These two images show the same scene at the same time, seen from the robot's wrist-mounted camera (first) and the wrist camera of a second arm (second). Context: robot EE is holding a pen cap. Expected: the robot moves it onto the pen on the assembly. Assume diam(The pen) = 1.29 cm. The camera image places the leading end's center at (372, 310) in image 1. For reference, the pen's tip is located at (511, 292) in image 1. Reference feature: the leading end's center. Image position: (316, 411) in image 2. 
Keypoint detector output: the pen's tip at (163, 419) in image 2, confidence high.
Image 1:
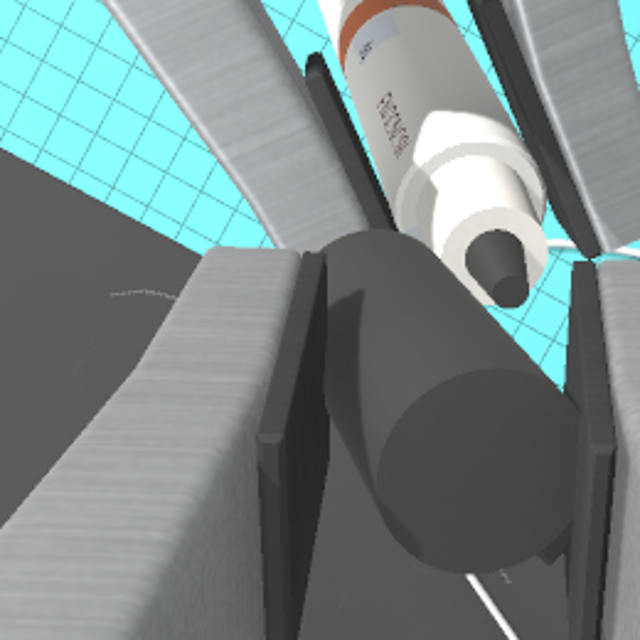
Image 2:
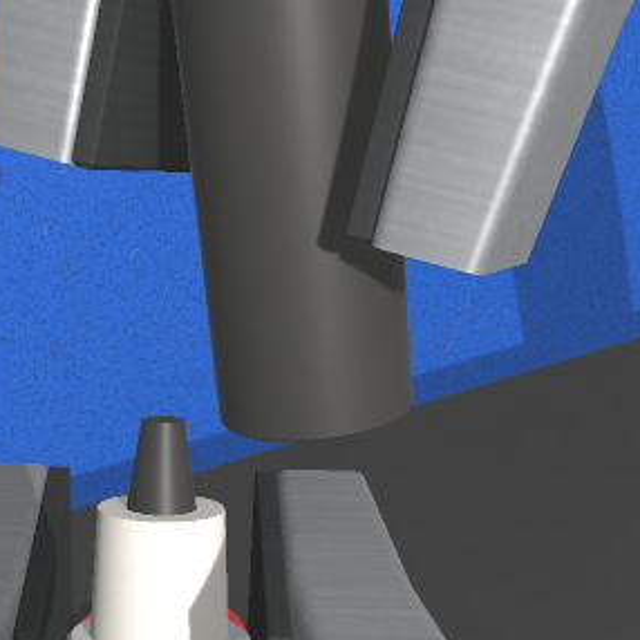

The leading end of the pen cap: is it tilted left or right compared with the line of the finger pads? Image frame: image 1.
left
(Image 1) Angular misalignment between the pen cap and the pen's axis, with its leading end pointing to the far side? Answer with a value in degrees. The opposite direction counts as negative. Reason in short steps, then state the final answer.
If it were straight, the pen cap would be seen about 29° from end-on
It's seen about 21° from end-on
Its rear end leans 29 - 21 = 8° to the near side, so its leading end points to the far side
So: +8
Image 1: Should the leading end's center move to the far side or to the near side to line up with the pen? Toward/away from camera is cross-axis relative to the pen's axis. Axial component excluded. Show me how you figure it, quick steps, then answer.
Image 1: leading end at (372, 310), pen at (511, 292)
Image 2: leading end at (316, 411), pen at (163, 419)
Let g be the gap along the axis, d the offset away from image 1's camera, and s the offset to the right in image 1
s ≈ -13.6 mm
In image 1 it looks -4.1 mm out along the axis: 0.51 g + 0.86 d + 0.07 s = -4.1
In image 2 it looks 1.0 mm out along the axis: 0.99 g + 0.17 d + 0.01 s = 1.0
Solving: g = 2.0 mm, d = -4.8 mm
So: far side
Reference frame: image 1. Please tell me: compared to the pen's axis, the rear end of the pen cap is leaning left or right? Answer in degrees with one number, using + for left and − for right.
-8
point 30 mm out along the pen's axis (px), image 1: (586, 456)
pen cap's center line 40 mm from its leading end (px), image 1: (484, 471)
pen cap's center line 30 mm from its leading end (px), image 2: (283, 45)
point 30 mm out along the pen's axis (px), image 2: (169, 69)
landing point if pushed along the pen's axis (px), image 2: (315, 434)
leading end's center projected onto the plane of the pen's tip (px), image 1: (369, 301)
